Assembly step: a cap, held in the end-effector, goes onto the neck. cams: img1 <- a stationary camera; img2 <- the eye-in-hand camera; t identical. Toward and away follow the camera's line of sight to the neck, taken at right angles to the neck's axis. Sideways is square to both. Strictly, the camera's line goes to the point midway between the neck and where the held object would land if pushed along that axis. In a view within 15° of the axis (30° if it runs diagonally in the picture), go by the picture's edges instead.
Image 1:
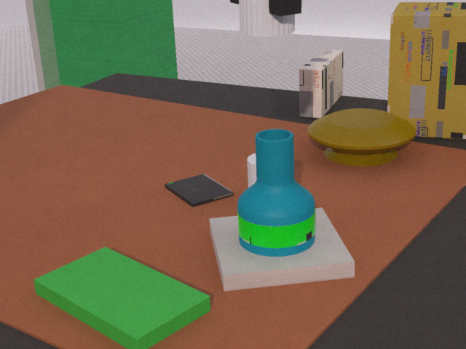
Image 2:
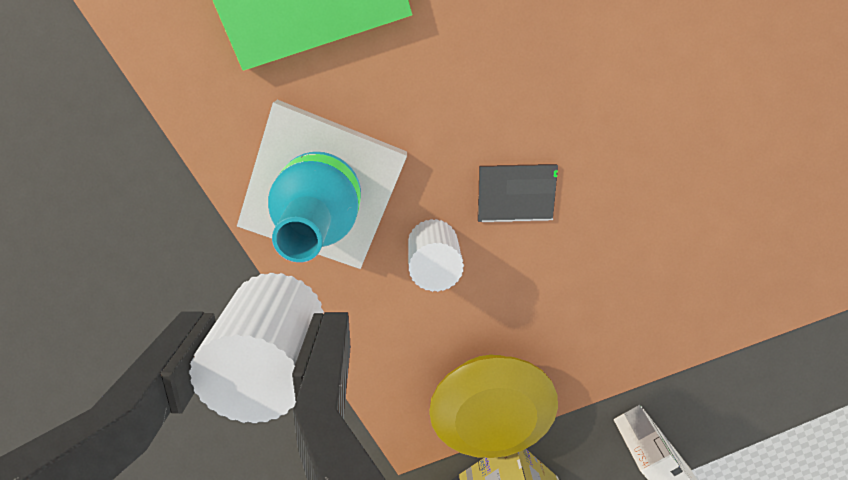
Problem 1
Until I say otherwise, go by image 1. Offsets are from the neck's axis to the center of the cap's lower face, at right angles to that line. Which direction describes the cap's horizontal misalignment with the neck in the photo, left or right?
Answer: Left

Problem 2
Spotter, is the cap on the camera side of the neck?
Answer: No
